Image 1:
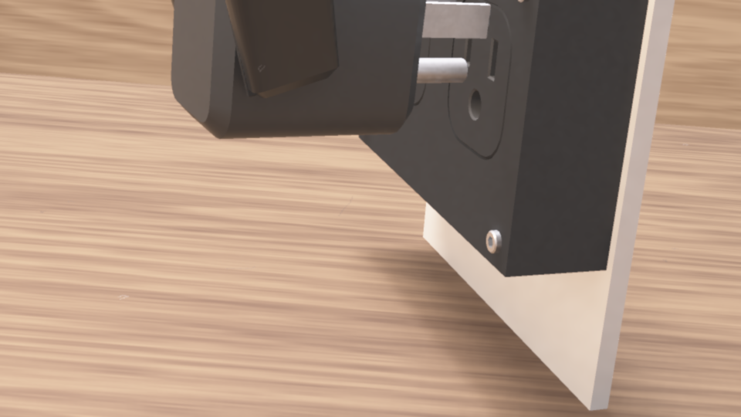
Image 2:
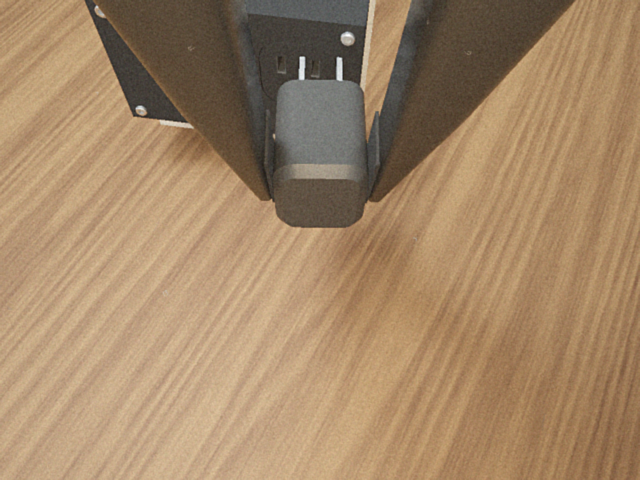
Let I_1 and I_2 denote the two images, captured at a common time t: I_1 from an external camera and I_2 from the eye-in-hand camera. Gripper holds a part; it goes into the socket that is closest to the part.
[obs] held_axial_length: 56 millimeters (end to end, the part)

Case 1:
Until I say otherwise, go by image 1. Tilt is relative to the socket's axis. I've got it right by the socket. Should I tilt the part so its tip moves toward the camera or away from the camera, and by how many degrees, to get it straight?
Tip toward the camera, 8.3°
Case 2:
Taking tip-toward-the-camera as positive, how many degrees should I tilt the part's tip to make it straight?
8.3 degrees
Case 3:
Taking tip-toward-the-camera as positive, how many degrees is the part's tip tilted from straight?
-8.3 degrees
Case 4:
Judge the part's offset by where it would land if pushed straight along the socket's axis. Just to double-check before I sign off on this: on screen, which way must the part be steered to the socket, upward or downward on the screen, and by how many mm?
Downward, 7.2 mm
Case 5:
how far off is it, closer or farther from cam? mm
closer, 11.2 mm
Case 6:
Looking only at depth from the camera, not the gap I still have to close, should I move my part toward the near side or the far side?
Toward the far side.
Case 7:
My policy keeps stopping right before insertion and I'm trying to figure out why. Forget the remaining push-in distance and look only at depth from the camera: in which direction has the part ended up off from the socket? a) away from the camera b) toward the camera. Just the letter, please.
b
